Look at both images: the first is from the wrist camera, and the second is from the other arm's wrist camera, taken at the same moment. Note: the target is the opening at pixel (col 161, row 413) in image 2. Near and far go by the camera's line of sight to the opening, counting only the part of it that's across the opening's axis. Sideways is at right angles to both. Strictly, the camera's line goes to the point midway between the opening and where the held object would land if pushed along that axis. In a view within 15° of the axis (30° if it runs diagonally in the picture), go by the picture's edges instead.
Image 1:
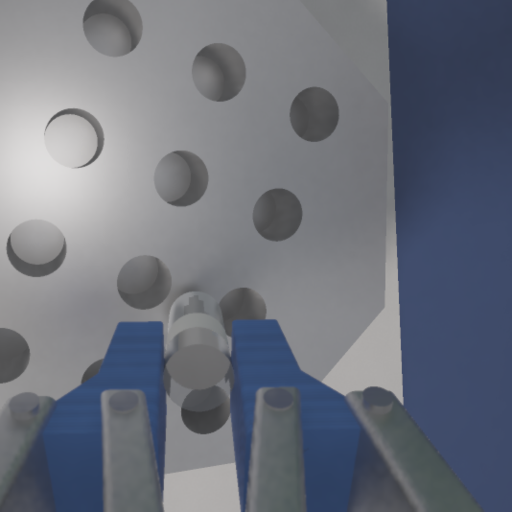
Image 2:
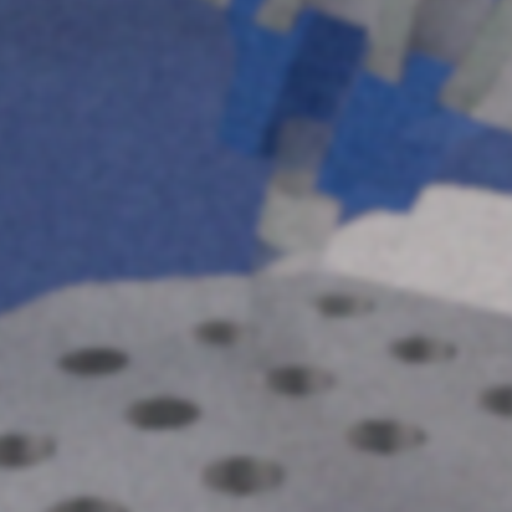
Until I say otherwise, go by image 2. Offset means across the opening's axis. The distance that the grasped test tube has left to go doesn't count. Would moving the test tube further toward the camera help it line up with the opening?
Yes
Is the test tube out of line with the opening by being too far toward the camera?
No
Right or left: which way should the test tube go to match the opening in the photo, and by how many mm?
Left, 20.6 mm
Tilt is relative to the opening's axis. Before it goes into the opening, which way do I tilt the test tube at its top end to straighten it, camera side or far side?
Far side
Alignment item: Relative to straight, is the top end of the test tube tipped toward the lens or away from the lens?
The top end is tipped 8° toward the lens.
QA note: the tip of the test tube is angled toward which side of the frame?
Left
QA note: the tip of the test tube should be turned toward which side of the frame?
Right
